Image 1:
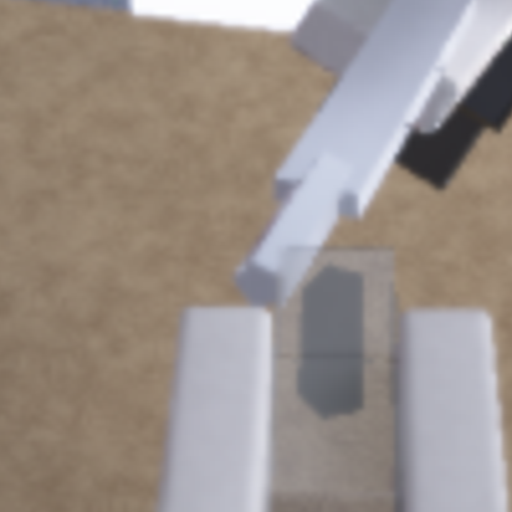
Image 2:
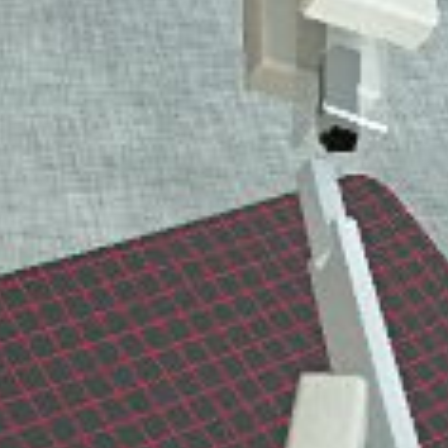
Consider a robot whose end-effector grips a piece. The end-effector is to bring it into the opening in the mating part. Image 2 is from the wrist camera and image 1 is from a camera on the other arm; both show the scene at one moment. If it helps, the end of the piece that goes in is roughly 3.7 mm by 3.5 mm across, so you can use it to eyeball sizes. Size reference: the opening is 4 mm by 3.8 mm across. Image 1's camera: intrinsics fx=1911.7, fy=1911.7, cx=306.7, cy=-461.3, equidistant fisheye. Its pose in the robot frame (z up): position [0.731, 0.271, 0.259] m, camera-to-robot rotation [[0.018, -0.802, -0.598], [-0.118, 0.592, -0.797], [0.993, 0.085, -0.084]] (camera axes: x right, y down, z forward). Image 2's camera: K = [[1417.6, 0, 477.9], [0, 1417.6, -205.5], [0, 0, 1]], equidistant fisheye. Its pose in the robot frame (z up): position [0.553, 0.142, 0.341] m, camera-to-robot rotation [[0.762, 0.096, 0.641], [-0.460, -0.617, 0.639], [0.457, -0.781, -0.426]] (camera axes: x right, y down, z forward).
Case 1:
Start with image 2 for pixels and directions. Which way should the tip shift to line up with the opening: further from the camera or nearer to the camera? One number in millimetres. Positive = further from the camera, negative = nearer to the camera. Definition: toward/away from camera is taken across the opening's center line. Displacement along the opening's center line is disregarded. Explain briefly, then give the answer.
Image 2: tip at (314, 172), opening at (338, 140)
Image 1: tip at (260, 286), opening at (335, 290)
Let g be the gap along the axis, d the offset away from image 2's camera, and s the offset to the right in image 2
s ≈ -2.2 mm
In image 2 it looks 3.1 mm out along the axis: 0.75 g + 0.66 d + 0.01 s = 3.1
In image 1 it looks -4.6 mm across the axis (right is positive): -0.9 d + 0.43 s = -4.6
Solving: g = 0.6 mm, d = 4.1 mm
Answer: -4.1
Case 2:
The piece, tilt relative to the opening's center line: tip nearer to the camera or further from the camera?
further
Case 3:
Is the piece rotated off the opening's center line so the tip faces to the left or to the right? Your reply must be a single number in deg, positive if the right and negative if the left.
-9
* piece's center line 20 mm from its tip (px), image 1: (358, 130)
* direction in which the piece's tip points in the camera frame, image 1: [-0.32, 0.22, -0.92]
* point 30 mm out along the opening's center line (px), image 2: (332, 421)
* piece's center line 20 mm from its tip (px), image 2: (348, 309)
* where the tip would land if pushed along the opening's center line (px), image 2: (314, 167)
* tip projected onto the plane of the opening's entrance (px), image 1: (260, 291)
